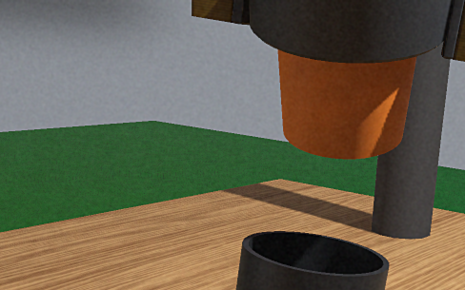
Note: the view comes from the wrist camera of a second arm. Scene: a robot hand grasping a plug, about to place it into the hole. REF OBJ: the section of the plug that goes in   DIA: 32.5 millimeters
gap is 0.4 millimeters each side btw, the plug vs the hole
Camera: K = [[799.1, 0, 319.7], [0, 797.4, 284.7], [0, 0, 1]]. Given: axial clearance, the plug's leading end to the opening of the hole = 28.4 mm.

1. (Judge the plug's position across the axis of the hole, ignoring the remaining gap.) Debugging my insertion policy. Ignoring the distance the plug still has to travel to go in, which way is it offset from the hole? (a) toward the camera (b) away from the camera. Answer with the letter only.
b
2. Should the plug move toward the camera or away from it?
toward
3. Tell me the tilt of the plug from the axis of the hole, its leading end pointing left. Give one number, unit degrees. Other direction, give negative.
-6
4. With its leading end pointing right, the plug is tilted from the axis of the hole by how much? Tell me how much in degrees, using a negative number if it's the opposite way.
6
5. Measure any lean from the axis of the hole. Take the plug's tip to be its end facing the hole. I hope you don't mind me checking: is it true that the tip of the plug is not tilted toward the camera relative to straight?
Yes
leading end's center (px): [342, 131]
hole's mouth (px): [316, 252]
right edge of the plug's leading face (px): [402, 135]
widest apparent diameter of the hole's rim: 136 px
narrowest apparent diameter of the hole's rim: 35 px
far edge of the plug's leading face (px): [344, 106]
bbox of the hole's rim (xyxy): [248, 232, 383, 274]
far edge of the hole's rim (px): [319, 236]
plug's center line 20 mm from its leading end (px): [347, 53]
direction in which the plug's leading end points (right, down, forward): [-0.03, 0.80, 0.59]
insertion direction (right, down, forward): [-0.16, 0.94, 0.30]
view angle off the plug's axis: 65 degrees
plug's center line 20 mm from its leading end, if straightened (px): [356, 49]
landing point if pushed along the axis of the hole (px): [324, 240]
